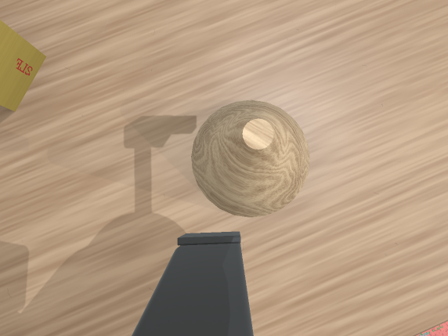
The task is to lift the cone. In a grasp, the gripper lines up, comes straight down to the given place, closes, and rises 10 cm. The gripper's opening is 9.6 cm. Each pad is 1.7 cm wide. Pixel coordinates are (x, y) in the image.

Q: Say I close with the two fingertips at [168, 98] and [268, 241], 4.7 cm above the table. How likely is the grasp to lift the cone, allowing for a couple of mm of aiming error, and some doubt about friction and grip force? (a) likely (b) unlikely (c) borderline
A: b
